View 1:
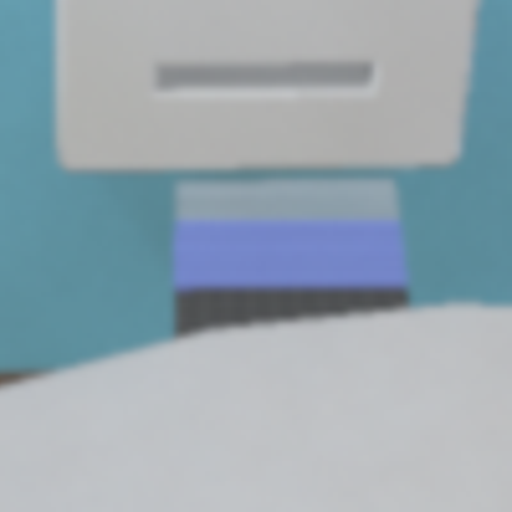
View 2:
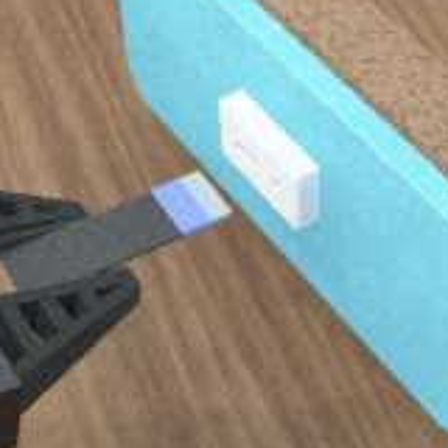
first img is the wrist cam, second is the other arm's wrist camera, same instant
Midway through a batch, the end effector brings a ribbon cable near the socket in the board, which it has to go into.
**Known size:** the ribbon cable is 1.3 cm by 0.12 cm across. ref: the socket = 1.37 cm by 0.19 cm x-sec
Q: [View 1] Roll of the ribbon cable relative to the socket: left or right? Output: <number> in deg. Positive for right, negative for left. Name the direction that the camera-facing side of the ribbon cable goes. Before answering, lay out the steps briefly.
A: Across its tip, its midline runs from [176, 189] to [393, 187]
Matched to the socket, that would run from [176, 185] to [393, 191]
So it's rolled about 2° left
Answer: -2

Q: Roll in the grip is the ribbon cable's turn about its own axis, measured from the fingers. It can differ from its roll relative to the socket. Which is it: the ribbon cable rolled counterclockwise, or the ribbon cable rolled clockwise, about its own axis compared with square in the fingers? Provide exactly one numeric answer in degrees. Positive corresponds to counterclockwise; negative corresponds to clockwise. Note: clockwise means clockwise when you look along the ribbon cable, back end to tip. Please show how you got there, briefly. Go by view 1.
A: Across its tip, its midline runs from [176, 189] to [393, 187]
Square in the fingers, that would run from [176, 189] to [393, 187]
So it's rolled about 0°
Answer: 0

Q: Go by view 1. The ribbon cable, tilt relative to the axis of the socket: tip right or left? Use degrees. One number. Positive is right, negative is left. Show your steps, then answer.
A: Tip at [284, 188]
10 mm back along its center line: [290, 292]
If it were straight, that would be at [303, 293]
The difference has a component of 12.0 px left
At about 17.93 px/mm, that's 12.0 / 17.93 = 0.7 mm
Its back end leans asin(0.7 / 10) = 4° that way, so its tip points right
Answer: 4

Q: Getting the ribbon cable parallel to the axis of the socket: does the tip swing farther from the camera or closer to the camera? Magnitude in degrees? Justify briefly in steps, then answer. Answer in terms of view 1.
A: Tip at [284, 188]
10 mm back along its center line: [290, 292]
If it were straight, that would be at [303, 293]
The difference has a component of 2.2 px closer to the camera
At about 13.94 px/mm, that's 2.2 / 13.94 = 0.2 mm
Its back end leans asin(0.2 / 10) = 1° that way, so its tip points farther from the camera
Answer: 1 degree closer

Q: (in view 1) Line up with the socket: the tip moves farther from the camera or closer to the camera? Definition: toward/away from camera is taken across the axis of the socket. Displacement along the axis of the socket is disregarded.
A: closer

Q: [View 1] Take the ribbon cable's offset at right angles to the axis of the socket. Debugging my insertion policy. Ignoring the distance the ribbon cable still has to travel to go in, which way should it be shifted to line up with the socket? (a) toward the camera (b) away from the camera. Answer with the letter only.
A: a

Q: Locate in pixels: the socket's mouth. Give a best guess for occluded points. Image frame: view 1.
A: [265, 79]

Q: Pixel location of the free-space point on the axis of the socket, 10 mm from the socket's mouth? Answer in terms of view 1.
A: [281, 172]

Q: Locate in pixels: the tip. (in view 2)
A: [215, 193]

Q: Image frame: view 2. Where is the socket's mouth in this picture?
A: [257, 165]

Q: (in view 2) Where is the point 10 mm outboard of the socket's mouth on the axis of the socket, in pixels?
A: [211, 187]

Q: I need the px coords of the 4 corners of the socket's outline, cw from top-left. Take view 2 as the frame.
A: [236, 140], [277, 183], [277, 190], [237, 147]

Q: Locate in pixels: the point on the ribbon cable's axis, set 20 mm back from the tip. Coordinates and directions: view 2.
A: [116, 235]

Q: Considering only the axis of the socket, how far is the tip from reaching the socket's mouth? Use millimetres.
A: 9.5 mm

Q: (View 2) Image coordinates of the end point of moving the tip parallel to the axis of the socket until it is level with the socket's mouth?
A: [258, 172]

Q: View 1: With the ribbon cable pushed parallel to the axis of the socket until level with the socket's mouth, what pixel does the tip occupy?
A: [269, 100]

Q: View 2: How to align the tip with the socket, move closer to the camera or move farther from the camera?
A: closer
